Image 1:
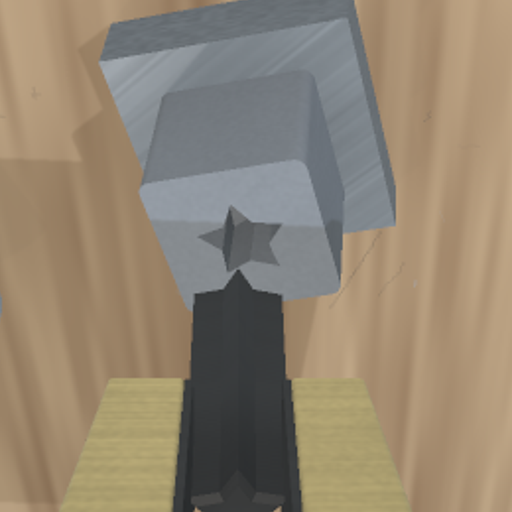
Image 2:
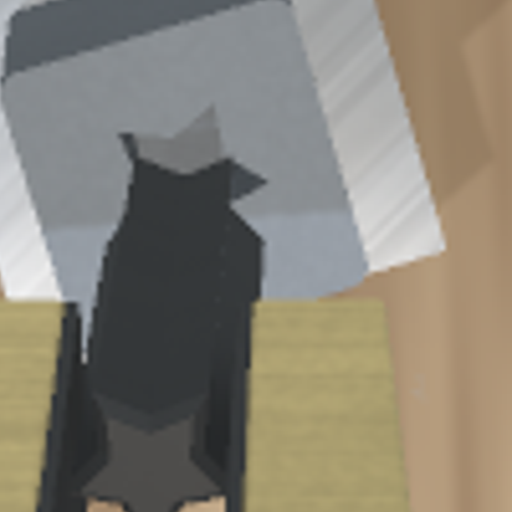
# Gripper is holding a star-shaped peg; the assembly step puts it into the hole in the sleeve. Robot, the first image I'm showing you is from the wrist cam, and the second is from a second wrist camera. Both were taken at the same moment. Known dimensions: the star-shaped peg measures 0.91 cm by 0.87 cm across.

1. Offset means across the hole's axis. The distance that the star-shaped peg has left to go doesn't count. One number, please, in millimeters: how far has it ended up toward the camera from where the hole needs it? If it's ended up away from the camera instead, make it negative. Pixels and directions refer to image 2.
+0.7 mm
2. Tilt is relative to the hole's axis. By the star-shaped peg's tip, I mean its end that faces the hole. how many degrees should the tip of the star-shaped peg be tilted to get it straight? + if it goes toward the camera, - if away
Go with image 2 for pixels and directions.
-6.1°
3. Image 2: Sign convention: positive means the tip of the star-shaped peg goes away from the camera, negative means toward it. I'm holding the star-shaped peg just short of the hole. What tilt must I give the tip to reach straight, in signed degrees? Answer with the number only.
6.1
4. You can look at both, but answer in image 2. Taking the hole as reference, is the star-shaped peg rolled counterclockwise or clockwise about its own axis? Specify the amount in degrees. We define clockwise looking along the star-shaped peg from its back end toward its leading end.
15.6° clockwise
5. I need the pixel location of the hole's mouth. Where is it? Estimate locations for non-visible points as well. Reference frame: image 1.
(243, 241)
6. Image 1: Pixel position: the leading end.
(238, 302)
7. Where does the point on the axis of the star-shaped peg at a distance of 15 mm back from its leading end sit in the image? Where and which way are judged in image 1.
(238, 393)
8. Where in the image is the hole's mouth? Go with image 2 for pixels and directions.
(185, 181)
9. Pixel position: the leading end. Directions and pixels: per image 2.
(186, 213)
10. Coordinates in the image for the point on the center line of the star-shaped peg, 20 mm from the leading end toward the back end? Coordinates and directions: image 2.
(164, 367)
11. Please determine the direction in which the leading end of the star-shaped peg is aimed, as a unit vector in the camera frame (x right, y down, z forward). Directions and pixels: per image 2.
[0.00, -0.26, 0.96]
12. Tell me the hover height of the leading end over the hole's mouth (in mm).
9.3
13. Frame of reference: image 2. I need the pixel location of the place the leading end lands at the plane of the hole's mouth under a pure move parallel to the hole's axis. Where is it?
(181, 170)
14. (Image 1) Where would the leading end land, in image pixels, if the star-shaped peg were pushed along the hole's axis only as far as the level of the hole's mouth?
(245, 246)
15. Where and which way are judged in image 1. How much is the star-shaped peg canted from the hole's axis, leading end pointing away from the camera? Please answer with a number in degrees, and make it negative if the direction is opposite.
+7.0
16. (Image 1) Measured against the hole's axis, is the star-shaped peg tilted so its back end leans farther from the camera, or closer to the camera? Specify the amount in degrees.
7.0° closer
